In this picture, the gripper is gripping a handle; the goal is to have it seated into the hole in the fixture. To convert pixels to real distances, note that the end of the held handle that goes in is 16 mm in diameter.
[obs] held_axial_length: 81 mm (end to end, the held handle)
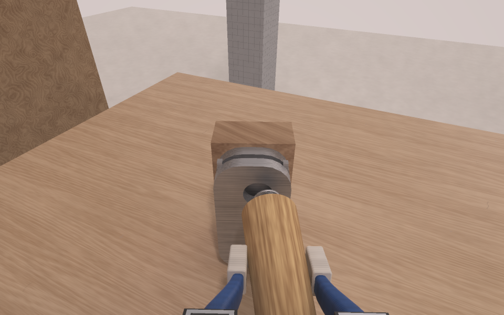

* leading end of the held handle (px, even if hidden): (267, 199)
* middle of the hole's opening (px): (258, 194)
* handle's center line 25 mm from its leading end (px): (272, 235)
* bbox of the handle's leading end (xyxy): [254, 189, 279, 208]
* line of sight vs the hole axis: 43°
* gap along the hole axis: 6.5 mm
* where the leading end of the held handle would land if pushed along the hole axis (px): (266, 191)
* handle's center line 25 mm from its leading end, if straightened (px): (268, 235)
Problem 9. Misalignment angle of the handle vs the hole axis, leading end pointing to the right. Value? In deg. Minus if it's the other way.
-5
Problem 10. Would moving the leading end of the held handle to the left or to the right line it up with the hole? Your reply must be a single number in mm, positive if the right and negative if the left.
-5.0
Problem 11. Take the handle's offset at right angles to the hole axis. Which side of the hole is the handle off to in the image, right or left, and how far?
Right, 5.0 mm
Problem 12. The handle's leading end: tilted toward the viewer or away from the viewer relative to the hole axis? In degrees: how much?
1° toward
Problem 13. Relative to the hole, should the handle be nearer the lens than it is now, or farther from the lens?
Farther
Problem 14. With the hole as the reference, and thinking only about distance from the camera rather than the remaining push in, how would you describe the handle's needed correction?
Further from the camera
